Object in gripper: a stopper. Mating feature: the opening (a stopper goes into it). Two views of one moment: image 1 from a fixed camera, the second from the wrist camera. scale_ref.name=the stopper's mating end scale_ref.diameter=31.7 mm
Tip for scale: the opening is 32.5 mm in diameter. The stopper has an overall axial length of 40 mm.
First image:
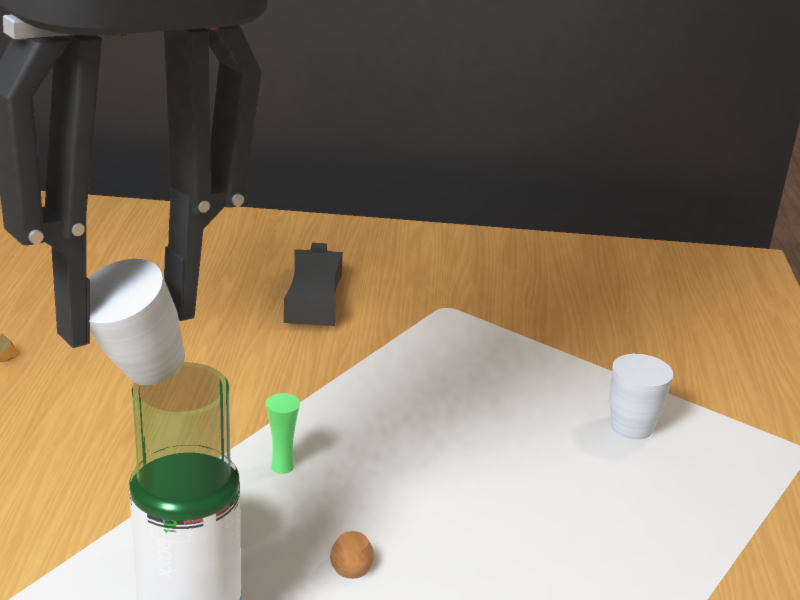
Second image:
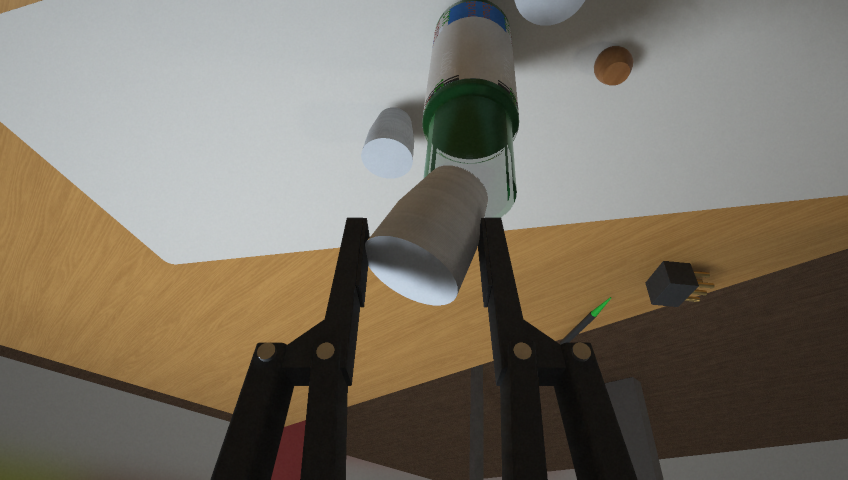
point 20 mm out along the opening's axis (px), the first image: [178, 344]

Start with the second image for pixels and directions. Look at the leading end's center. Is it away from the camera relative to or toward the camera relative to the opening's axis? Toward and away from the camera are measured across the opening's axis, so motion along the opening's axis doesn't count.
toward
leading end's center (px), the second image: [457, 191]
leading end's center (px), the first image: [155, 362]
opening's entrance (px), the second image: [468, 195]
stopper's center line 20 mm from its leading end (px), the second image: [434, 229]

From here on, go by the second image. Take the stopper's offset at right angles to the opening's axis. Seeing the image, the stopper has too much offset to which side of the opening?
The left

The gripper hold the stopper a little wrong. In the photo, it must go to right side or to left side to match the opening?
Right side
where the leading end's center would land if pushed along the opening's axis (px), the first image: [156, 380]

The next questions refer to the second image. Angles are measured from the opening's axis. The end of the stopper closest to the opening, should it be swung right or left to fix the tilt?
It should be swung left.

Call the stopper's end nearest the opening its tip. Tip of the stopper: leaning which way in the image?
Right
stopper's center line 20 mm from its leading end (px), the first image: [137, 326]
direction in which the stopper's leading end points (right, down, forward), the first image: [0.21, 0.70, 0.69]
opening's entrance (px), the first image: [180, 388]
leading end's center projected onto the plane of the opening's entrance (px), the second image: [458, 175]

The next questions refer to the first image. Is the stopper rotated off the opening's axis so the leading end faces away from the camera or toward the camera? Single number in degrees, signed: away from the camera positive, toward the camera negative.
12
